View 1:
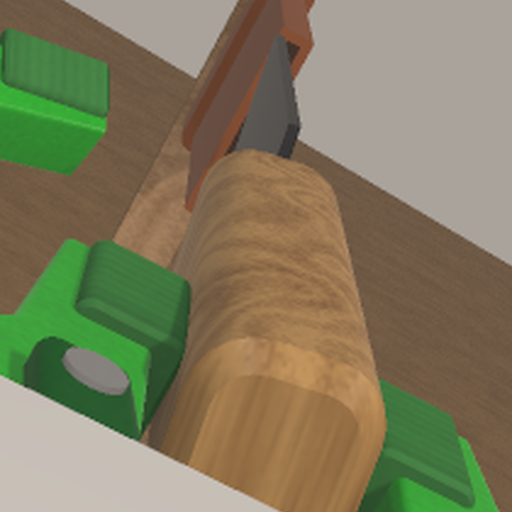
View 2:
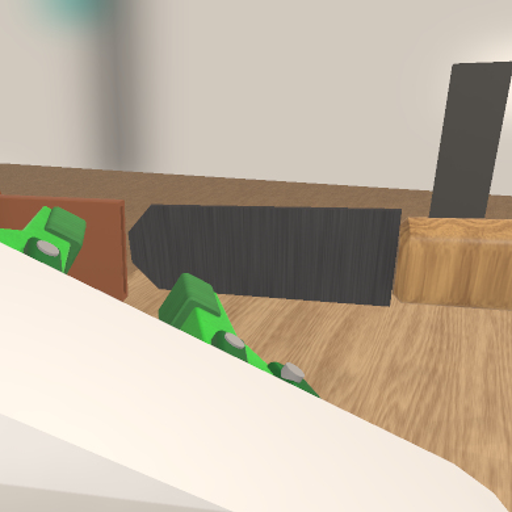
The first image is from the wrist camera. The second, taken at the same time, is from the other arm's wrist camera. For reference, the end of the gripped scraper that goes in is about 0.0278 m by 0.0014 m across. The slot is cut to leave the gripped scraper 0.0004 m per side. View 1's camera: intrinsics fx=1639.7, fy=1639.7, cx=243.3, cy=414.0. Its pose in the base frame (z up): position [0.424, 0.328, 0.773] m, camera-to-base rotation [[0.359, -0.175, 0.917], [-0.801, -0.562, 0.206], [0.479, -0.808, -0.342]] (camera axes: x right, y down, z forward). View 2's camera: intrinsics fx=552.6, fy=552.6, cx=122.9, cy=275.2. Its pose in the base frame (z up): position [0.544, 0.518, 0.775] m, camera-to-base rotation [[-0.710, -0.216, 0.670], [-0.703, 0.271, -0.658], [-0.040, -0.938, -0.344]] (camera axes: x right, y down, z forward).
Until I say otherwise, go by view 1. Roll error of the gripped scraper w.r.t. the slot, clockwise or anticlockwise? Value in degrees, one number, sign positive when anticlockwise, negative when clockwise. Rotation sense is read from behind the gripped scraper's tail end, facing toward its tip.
+10

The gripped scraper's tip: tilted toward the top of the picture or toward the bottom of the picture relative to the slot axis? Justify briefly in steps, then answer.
Tip at [248, 117]
50 mm back along its center line: [251, 196]
If it were straight, that would be at [250, 208]
The difference has a component of 12.6 px toward the top of the picture
At about 8.01 px/mm, that's 12.6 / 8.01 = 1.6 mm
Its tail end leans asin(1.6 / 50) = 2° that way, so its tip points toward the bottom of the picture
=> Down

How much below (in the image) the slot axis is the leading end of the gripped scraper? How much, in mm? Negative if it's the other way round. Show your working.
Tip at [248, 117], slot at [248, 127]
Gap along the axis ≈ 2.7 mm
Pushed straight in, it lands at [248, 112]
Its miss has a component of 14.5 px toward the top of the picture
Scale that way ≈ 6.55 px/mm
Offset = 14.5 / 6.55 = 2.2 mm
=> -2.2

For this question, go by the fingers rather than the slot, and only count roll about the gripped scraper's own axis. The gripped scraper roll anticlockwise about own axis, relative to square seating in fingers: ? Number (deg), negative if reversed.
+10

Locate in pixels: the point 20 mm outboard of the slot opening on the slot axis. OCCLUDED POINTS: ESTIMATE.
[248, 160]

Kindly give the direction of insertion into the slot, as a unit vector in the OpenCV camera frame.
[0.00, -0.39, 0.92]

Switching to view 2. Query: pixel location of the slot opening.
[123, 251]

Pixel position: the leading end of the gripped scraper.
[130, 247]

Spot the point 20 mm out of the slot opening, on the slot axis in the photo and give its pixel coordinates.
[186, 256]

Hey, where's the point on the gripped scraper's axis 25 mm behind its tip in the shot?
[211, 251]

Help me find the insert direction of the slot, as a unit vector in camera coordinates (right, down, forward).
[-0.94, -0.09, 0.34]

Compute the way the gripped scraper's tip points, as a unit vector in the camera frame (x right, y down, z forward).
[-0.93, -0.06, 0.36]

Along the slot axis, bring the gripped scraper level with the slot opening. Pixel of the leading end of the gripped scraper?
[121, 246]
